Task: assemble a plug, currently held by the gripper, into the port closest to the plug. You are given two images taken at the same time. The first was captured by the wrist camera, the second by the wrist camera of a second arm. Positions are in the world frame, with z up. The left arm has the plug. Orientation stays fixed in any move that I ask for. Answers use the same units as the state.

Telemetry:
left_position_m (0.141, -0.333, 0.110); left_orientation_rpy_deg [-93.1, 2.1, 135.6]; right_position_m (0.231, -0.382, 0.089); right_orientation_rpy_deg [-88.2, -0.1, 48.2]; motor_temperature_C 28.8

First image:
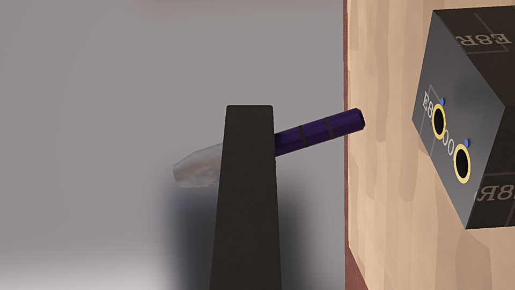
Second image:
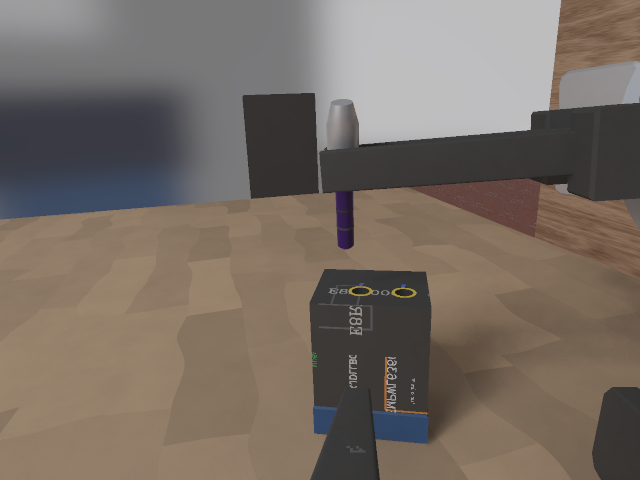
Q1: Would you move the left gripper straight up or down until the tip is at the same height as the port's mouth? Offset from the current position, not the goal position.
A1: (0.000, 0.000, -0.019)
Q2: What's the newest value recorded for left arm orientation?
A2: [-93.1, 2.1, 135.6]
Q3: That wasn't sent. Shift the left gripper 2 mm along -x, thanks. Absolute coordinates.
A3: (0.139, -0.333, 0.110)
